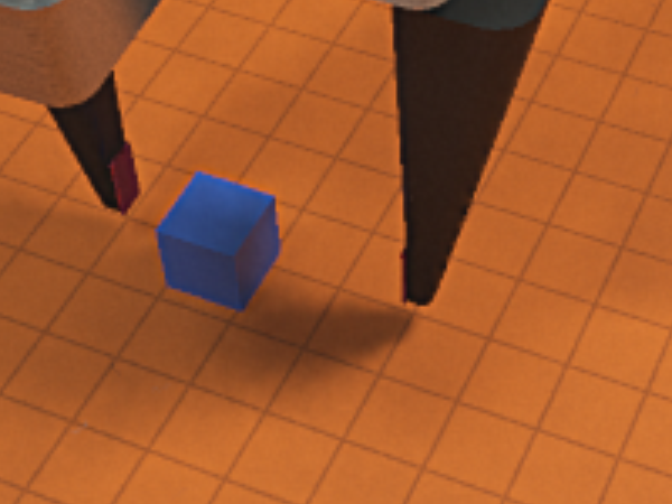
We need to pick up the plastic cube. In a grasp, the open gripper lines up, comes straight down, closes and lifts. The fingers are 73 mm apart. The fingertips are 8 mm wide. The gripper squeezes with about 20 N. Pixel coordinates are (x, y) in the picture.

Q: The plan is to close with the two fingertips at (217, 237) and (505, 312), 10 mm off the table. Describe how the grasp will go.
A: A finger hits the plastic cube on the way in.
